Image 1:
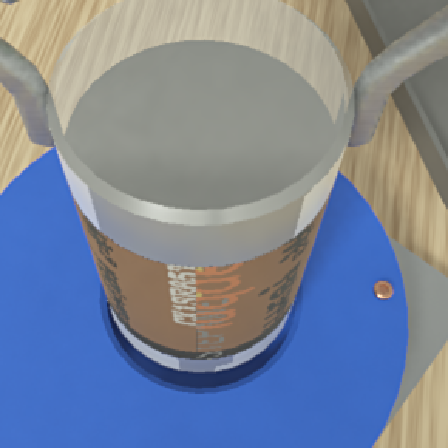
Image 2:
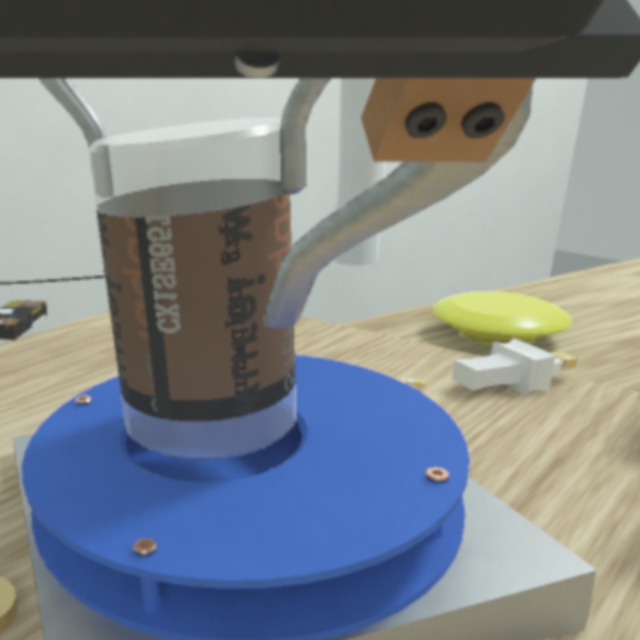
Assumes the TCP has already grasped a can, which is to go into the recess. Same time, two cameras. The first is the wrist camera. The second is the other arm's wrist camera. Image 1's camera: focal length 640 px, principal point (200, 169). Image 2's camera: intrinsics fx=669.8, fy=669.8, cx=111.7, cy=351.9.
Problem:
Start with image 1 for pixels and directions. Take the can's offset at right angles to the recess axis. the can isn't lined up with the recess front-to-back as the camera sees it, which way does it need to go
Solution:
forward, toward the camera

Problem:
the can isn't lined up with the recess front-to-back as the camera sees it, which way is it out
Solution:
back, away from the camera
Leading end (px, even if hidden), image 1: (200, 279)
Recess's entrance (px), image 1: (201, 289)
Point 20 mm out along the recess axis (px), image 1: (201, 265)
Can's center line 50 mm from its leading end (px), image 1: (200, 207)
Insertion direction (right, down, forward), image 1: [0.00, 0.53, 0.85]
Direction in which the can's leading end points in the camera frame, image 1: [0.00, 0.53, 0.85]
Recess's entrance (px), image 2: (211, 430)
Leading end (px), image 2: (209, 418)
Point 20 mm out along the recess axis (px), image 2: (207, 381)
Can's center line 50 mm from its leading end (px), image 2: (198, 287)
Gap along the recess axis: 5.8 mm
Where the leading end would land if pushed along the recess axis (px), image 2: (210, 432)
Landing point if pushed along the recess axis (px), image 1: (200, 286)
